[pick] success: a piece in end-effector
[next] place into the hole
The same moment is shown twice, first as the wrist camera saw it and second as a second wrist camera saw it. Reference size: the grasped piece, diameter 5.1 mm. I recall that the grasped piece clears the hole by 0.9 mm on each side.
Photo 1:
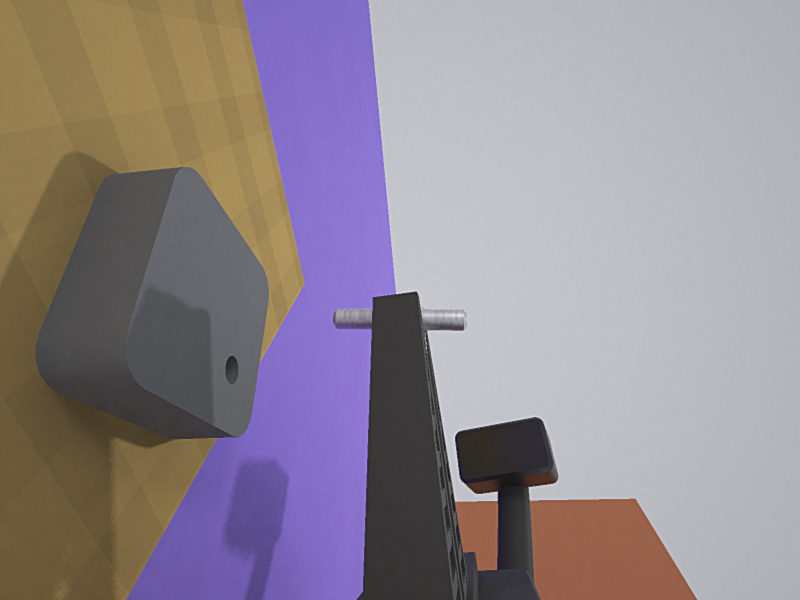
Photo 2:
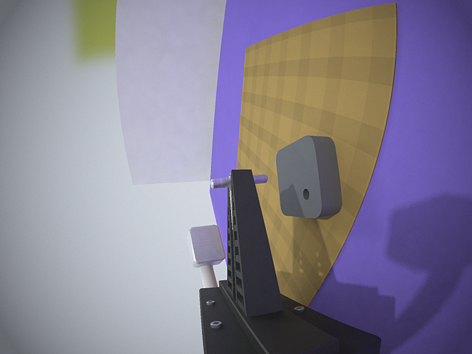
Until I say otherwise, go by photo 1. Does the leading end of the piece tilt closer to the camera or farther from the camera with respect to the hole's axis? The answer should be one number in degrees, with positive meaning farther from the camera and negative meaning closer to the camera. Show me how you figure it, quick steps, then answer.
If it were straight, the piece would be seen about 76° from end-on
It's seen about 78° from end-on
Its back end leans 78 - 76 = 2° farther from the camera, so its leading end points closer to the camera
=> -2
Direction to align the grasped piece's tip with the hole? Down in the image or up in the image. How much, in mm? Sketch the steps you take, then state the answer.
Leading end at (334, 318), hole at (232, 369)
Gap along the axis ≈ 25.0 mm
Pushed straight in, it lands at (237, 324)
Its miss has a component of 44.7 px up in the image
Scale that way ≈ 4.08 px/mm
Offset = 44.7 / 4.08 = 11.0 mm
=> 11.0 mm down
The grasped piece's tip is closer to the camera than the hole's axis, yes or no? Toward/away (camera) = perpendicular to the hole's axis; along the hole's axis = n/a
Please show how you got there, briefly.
Photo 1: leading end at (334, 318), hole at (232, 369)
Photo 2: leading end at (266, 178), hole at (306, 194)
Let g be the gap along the axis, d the offset away from photo 1's camera, and s the offset downward in photo 1
s ≈ -11.0 mm
In photo 1 it looks 23.7 mm out along the axis: 0.9 g + 0.44 d + 0.02 s = 23.7
In photo 2 it looks 21.4 mm out along the axis: 0.83 g - 0.51 d - 0.23 s = 21.4
Solving: g = 24.9 mm, d = 3.5 mm
=> No
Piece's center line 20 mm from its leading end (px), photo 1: (416, 319)
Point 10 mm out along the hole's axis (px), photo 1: (272, 367)
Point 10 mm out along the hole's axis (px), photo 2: (292, 195)
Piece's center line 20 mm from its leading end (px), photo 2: (232, 181)
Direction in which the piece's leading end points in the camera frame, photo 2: [0.94, -0.09, 0.33]
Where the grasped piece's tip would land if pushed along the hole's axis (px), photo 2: (302, 176)
